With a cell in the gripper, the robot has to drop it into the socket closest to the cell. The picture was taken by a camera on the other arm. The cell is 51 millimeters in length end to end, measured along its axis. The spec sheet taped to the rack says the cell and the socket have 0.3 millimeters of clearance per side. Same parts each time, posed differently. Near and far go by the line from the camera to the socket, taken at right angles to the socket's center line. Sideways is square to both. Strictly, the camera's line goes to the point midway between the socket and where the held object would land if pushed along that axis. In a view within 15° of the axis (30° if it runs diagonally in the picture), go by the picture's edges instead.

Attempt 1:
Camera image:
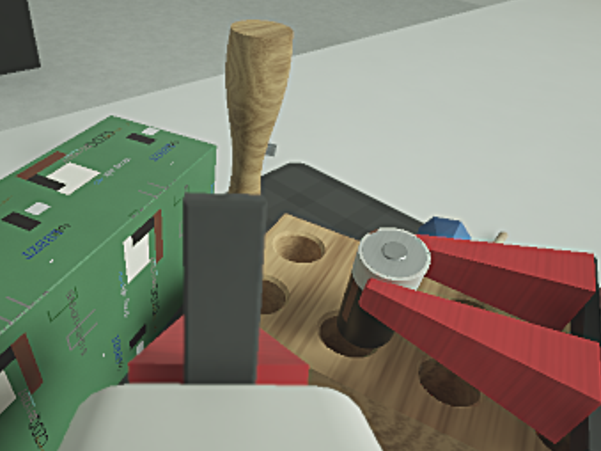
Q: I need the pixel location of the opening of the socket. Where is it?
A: (348, 332)

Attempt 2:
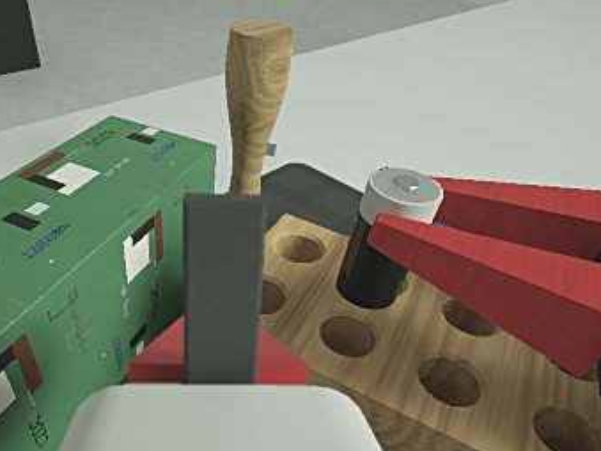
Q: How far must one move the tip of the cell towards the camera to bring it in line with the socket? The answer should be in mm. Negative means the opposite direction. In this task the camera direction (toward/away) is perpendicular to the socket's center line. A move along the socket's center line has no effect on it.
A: 0
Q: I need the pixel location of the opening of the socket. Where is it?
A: (348, 332)

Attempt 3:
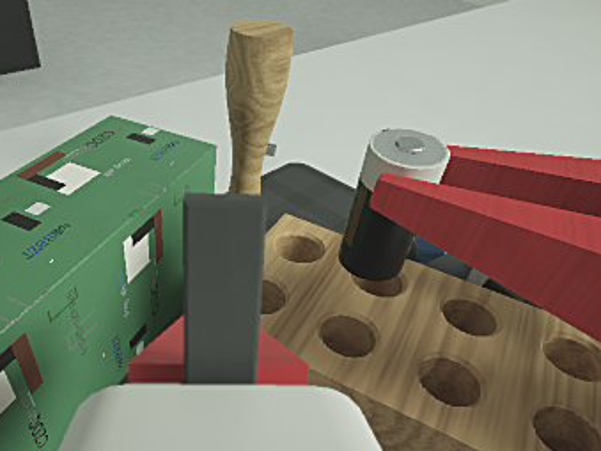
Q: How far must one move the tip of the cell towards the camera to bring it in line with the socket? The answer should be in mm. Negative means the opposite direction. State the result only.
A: 1
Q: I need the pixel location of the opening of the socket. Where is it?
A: (348, 332)
